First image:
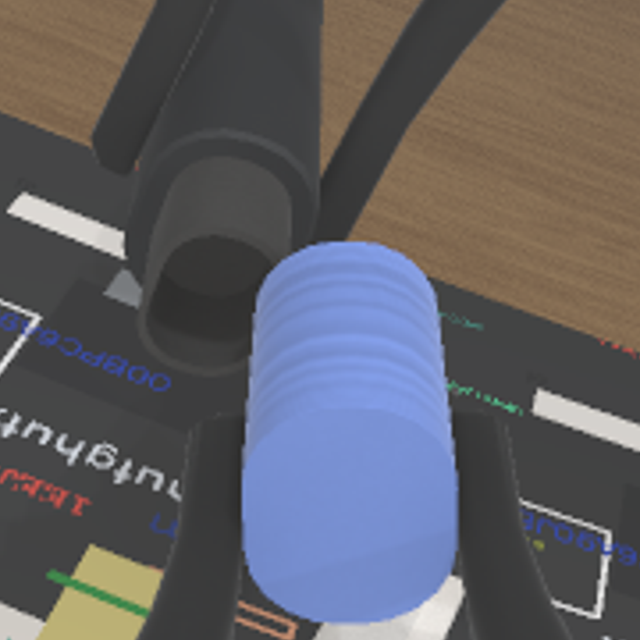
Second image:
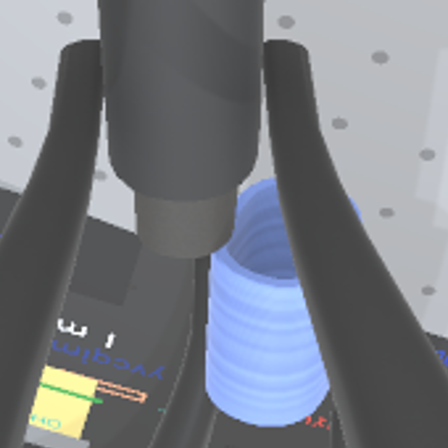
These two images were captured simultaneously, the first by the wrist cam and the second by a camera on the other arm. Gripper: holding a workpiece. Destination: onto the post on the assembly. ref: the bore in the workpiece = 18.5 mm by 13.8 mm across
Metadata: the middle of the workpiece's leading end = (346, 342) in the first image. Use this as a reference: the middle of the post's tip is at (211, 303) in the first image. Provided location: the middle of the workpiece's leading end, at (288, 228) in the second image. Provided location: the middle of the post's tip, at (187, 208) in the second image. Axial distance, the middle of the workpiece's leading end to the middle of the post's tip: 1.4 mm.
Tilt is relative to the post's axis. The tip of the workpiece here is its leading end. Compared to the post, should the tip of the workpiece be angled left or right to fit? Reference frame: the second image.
Left.
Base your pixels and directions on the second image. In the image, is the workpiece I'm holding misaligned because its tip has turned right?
Yes
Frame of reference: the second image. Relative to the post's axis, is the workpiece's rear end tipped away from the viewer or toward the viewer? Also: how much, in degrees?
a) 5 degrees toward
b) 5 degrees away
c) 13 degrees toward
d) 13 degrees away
a
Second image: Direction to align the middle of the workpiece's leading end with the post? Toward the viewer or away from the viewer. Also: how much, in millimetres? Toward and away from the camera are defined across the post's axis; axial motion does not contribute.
Away, 2.2 mm
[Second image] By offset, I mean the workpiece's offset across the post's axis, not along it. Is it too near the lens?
Yes
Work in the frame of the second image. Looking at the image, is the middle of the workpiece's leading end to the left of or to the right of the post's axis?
Right
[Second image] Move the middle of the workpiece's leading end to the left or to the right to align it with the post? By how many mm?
Left, 13.0 mm
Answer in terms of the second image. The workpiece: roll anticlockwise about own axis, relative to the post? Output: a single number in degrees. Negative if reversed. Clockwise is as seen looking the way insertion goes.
22
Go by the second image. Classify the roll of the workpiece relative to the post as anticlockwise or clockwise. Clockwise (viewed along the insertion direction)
Anticlockwise
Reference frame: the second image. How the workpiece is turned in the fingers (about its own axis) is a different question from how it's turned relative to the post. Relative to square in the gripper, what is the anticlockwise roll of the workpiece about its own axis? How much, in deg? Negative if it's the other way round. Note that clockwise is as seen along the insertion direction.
0
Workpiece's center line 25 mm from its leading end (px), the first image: (349, 493)
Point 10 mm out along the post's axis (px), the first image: (205, 365)
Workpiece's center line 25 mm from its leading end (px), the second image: (275, 351)
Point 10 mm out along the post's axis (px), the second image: (188, 257)
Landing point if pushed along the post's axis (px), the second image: (288, 221)
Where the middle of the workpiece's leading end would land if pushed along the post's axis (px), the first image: (346, 333)
